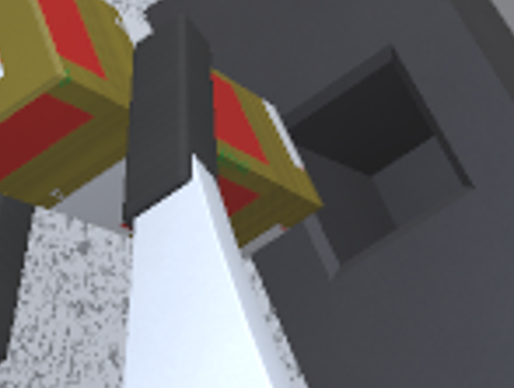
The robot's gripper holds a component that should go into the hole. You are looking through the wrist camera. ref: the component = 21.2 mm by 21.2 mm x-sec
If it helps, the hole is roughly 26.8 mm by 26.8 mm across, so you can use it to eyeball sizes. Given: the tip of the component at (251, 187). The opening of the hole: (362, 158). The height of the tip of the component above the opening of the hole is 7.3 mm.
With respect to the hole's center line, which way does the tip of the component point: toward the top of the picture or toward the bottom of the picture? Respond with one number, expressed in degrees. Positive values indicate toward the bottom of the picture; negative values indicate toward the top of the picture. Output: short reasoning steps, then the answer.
Tip at (251, 187)
50 mm back along its center line: (111, 119)
If it were straight, that would be at (99, 134)
The difference has a component of 18.4 px toward the top of the picture
At about 6.9 px/mm, that's 18.4 / 6.9 = 2.7 mm
Its tail end leans asin(2.7 / 50) = 3° that way, so its tip points toward the bottom of the picture
Answer: 3
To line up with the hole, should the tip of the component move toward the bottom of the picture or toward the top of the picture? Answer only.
Up
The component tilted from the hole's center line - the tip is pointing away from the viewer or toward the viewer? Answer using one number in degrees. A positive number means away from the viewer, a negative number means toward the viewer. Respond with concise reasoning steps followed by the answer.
Tip at (251, 187)
50 mm back along its center line: (111, 119)
If it were straight, that would be at (99, 134)
The difference has a component of 5.1 px toward the viewer
At about 5.41 px/mm, that's 5.1 / 5.41 = 0.9 mm
Its tail end leans asin(0.9 / 50) = 1° that way, so its tip points away from the viewer
Answer: 1
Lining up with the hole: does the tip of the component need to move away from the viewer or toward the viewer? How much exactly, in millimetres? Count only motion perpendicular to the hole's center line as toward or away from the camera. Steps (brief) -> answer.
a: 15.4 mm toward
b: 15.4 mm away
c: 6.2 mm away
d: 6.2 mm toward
Tip at (251, 187), hole at (362, 158)
Gap along the axis ≈ 7.3 mm
Pushed straight in, it lands at (269, 193)
Its miss has a component of 76.1 px away from the viewer
Scale that way ≈ 4.94 px/mm
Offset = 76.1 / 4.94 = 15.4 mm
Answer: a
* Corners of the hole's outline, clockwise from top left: (273, 134), (387, 57), (459, 184), (335, 264)
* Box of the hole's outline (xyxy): [273, 57, 459, 264]
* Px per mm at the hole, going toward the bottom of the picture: 5.6
